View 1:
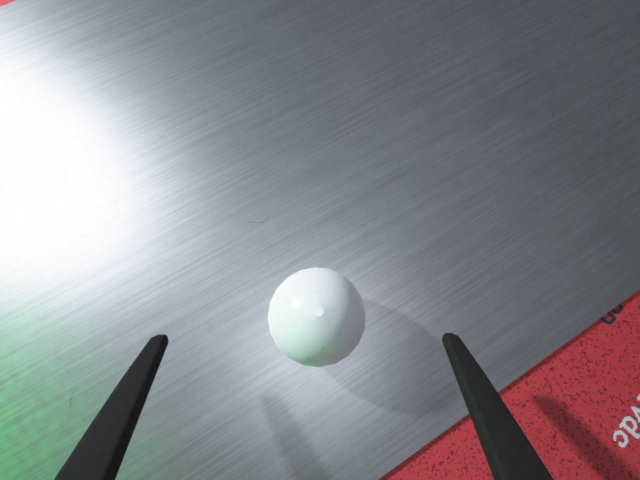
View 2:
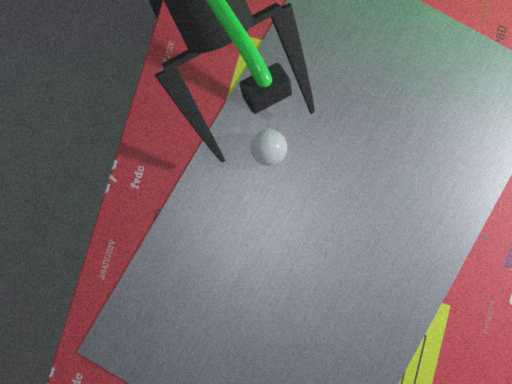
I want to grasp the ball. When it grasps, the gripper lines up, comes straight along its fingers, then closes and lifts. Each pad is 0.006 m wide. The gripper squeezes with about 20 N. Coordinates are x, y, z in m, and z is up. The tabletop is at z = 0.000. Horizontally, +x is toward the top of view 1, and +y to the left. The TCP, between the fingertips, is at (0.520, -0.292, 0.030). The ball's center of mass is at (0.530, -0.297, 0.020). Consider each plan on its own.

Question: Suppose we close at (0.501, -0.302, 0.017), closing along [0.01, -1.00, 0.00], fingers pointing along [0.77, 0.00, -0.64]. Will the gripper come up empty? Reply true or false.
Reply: true

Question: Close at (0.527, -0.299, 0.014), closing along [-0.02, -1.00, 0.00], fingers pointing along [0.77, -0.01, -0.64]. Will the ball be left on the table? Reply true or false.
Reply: false

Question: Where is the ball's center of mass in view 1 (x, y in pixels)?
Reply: (317, 315)

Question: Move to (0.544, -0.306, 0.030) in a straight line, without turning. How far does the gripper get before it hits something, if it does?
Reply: All the way
